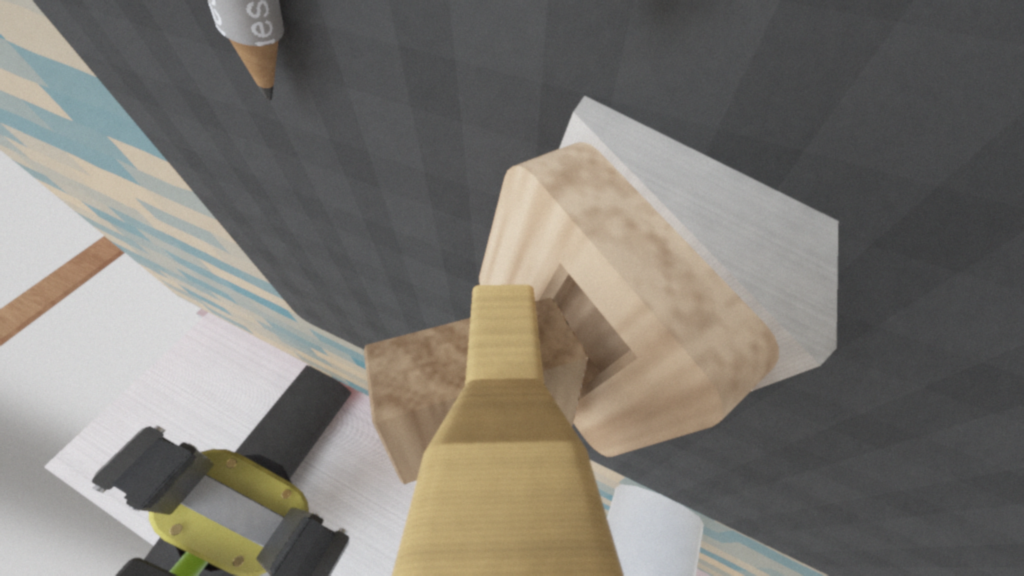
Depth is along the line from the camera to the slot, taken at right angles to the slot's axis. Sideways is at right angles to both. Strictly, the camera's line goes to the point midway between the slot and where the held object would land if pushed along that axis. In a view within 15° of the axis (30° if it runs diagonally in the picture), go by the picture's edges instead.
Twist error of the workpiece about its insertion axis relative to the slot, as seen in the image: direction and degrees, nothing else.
counterclockwise 20°
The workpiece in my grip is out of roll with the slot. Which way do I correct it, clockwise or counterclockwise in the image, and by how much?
Clockwise, by 20°.
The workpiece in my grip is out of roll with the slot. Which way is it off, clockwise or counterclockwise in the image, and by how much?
Counterclockwise, by 20°.
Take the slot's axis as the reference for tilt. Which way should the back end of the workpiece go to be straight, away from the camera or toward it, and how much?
Toward the camera, 7 degrees.
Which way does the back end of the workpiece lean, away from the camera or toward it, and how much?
Away from the camera, 7 degrees.
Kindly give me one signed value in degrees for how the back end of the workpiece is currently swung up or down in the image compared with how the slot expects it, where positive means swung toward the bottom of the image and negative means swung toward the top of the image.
-16°
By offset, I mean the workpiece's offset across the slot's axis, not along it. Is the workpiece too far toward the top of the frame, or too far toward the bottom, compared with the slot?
Too far toward the bottom
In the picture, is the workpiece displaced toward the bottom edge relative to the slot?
Yes
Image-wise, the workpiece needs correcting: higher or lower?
Higher
